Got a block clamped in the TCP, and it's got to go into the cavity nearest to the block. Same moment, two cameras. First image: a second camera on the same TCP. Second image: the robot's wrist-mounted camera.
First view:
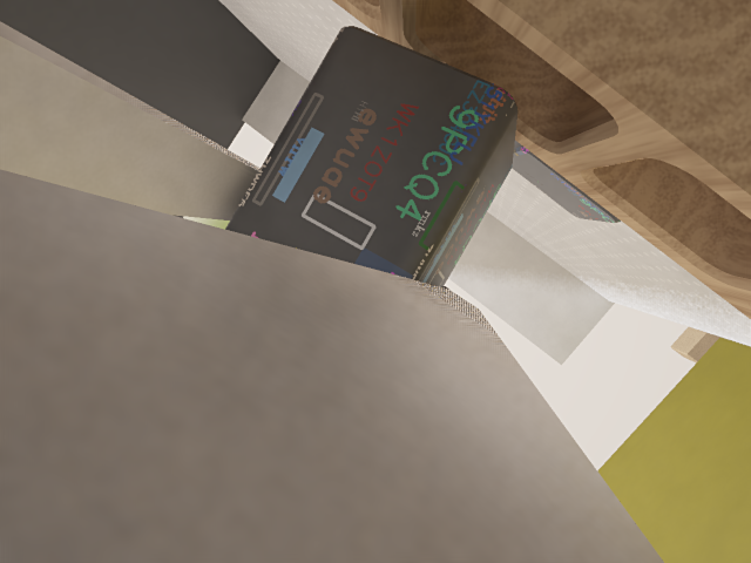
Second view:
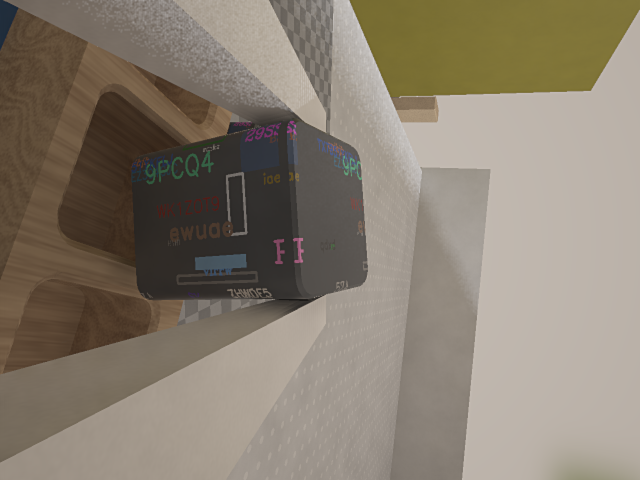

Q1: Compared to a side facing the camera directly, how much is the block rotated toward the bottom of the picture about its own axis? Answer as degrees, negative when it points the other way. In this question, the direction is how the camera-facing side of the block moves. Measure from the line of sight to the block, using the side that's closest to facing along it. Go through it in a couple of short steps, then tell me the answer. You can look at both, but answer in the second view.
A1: Across its leading end, its midline runs from [184, 167] to [191, 291]
Square to the camera, that would run from [179, 166] to [196, 290]
So it's rolled about 6° toward the top of the picture
Answer: -6

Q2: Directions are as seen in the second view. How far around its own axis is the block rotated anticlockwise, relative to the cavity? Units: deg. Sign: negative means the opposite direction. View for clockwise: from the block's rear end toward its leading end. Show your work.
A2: Across its leading end, its midline runs from [184, 167] to [191, 291]
Matched to the cavity, that would run from [197, 172] to [177, 290]
So it's rolled about 17° anticlockwise
Answer: 17

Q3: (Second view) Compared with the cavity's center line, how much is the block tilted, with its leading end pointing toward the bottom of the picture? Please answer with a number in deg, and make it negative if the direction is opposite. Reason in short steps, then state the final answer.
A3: Leading end at [187, 228]
50 mm back along its center line: [325, 212]
If it were straight, that would be at [334, 242]
The difference has a component of 29.5 px toward the top of the picture
At about 3.65 px/mm, that's 29.5 / 3.65 = 8.1 mm
Its rear end leans asin(8.1 / 50) = 9° that way, so its leading end points toward the bottom of the picture
Answer: 9

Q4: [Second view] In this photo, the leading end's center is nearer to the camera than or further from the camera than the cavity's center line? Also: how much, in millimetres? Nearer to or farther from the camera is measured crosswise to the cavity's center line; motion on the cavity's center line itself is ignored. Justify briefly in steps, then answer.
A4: The second view: leading end at [187, 228], cavity at [142, 187]
The first view: leading end at [435, 103], cavity at [493, 77]
Let g be the gap along the axis, d the offset away from the second view's camera, and s the offset downward in the second view
s ≈ 11.7 mm
In the second view it looks 13.5 mm out along the axis: 0.73 g + 0.68 d - 0.04 s = 13.5
In the first view it looks 12.0 mm out along the axis: 0.96 g + 0.26 d + 0.09 s = 12.0
Solving: g = 8.2 mm, d = 11.7 mm
Answer: 11.7 mm further

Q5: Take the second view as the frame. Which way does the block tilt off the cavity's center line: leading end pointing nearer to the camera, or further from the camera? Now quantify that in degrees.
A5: 7° further

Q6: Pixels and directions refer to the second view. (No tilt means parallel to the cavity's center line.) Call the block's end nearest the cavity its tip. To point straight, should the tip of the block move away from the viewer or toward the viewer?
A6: toward
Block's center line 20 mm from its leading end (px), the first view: [393, 177]
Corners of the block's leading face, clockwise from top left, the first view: [341, 20], [517, 93], [509, 169], [382, 110]
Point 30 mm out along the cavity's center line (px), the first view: [405, 197]
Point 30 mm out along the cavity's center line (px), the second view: [228, 192]
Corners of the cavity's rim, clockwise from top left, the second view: [109, 81], [200, 156], [168, 272], [57, 233]
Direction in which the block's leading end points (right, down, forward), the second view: [-0.88, 0.07, 0.46]
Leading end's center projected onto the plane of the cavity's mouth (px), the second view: [166, 226]
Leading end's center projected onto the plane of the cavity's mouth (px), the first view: [457, 73]

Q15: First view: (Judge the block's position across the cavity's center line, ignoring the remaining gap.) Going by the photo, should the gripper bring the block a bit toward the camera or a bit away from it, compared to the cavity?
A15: A bit toward the camera, 15.0 mm.

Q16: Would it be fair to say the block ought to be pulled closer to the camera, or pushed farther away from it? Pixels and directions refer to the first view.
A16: pulled
